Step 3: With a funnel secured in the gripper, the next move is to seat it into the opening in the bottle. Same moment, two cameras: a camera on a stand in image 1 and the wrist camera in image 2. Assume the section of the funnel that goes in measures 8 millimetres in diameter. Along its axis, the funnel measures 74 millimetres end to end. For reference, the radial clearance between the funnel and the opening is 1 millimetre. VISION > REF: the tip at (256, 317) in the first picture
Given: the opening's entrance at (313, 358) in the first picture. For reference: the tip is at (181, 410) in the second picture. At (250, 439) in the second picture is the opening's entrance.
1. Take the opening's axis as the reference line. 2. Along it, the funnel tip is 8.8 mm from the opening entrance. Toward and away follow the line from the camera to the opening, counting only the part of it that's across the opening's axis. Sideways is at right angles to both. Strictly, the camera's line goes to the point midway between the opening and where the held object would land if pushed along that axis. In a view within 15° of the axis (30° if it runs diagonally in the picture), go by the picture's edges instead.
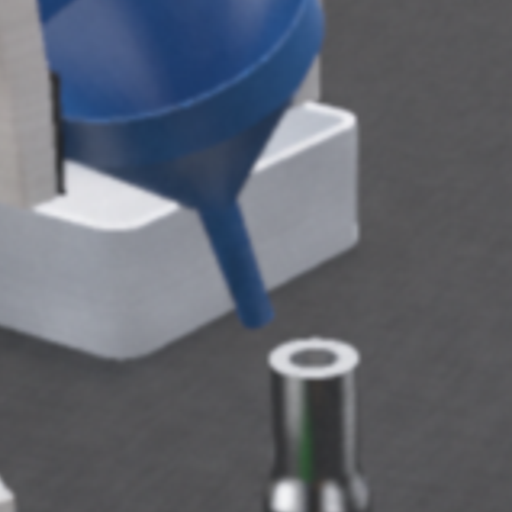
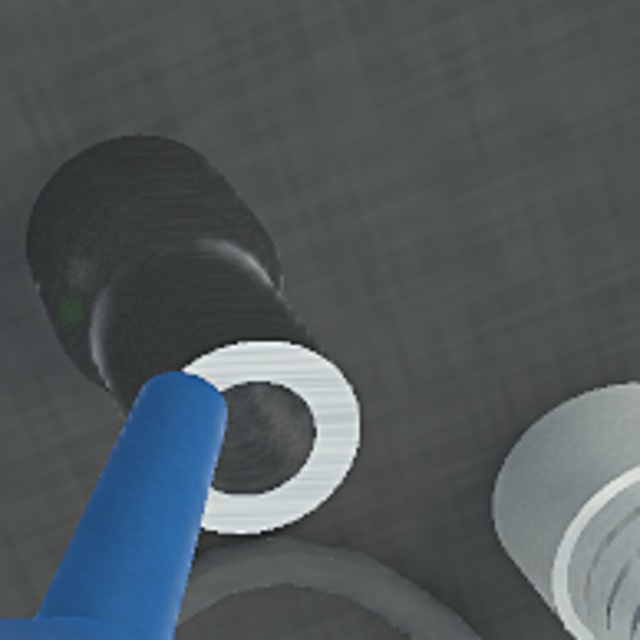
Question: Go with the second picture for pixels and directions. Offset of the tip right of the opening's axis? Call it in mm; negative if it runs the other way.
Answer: -3.4
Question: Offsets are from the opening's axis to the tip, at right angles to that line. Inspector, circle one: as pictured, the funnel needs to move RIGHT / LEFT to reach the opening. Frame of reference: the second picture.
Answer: Right
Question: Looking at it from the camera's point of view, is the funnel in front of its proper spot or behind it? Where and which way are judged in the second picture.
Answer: front
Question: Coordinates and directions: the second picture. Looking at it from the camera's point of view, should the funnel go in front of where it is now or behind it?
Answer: behind
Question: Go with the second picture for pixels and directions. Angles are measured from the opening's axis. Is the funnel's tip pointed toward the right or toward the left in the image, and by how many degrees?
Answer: Toward the right, 22°
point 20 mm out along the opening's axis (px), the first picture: (311, 261)
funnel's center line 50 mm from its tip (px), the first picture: (186, 118)
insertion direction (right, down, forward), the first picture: [0.01, 0.92, 0.39]
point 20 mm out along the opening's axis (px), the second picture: (332, 577)
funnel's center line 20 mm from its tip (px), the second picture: (123, 573)
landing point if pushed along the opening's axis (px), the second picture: (154, 359)
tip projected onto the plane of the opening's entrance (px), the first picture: (258, 359)
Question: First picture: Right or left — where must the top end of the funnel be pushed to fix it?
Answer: It must be pushed to the right.
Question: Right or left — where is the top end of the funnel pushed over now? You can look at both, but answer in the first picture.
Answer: It is pushed over to the left.
